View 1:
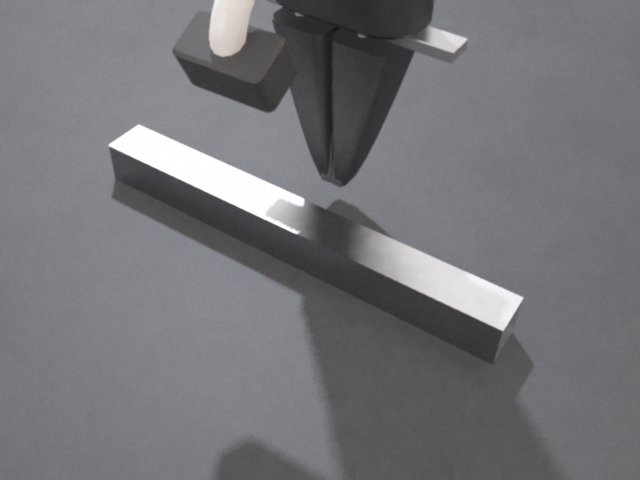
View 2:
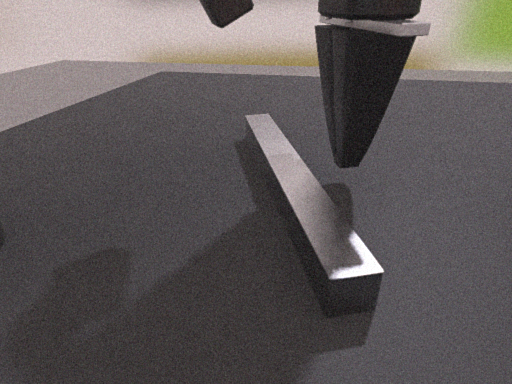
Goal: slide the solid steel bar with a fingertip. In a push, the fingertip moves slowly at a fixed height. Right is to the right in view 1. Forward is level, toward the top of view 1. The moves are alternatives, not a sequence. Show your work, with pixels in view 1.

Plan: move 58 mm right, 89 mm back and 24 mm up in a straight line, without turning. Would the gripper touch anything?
Path of the gripper's tip: (337, 176) to (469, 258)
Height above the table: 16 mm to 40 mm
Nothing is in the way.
Answer: No

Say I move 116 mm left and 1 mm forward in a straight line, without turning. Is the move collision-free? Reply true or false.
Path of the gripper's tip: (337, 176) to (131, 169)
Height above the table: 16 mm to 16 mm
After 52 mm, a finger hits the solid steel bar at (238, 170).
Answer: false

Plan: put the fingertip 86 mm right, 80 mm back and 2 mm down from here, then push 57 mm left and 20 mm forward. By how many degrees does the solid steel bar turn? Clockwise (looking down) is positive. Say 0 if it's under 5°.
Center of mass: (296, 231)
Path: (513, 286) to (395, 254)
Looking along the push, its line passes 1 mm right of the center of mass.
That leaves almost no lever to turn it.
Answer: 0
